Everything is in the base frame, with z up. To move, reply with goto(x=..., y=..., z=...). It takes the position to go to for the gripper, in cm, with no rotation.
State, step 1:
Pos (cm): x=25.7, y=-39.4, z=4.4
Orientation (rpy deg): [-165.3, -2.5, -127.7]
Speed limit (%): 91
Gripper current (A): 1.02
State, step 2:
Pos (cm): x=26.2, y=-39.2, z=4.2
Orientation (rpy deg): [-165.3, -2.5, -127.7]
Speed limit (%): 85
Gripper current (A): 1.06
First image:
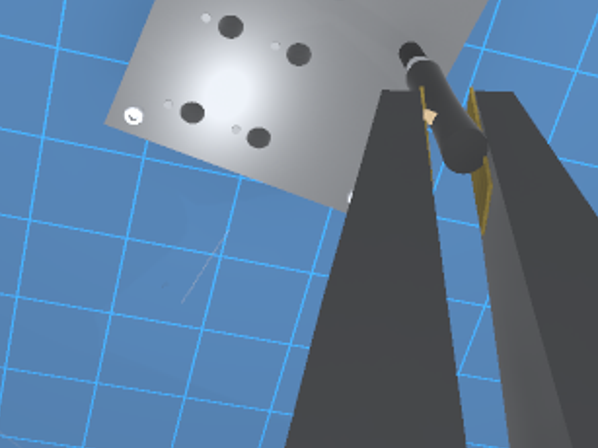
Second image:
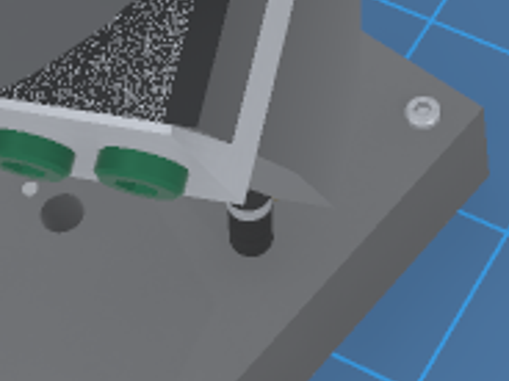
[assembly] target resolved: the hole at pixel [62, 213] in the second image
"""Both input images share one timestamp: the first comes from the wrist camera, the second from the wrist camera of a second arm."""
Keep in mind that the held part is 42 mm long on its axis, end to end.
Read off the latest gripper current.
1.06 A
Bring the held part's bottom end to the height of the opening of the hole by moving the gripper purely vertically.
goto(x=26.2, y=-39.2, z=4.2)
